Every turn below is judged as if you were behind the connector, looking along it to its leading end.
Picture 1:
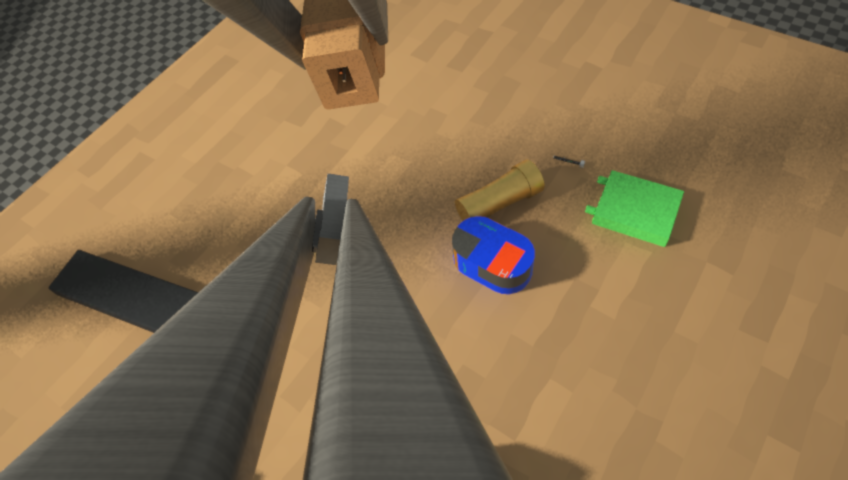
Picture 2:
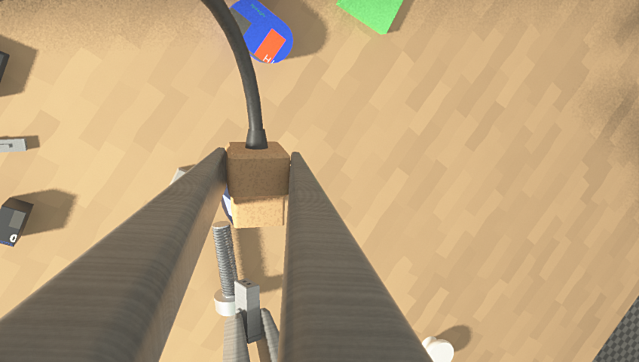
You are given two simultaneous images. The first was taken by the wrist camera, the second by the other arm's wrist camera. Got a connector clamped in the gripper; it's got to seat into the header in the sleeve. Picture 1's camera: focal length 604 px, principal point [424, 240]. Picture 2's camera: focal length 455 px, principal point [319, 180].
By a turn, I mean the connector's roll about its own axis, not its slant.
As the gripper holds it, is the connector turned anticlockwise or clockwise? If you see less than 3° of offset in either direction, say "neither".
Clockwise
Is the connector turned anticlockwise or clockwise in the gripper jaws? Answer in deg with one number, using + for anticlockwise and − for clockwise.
-8
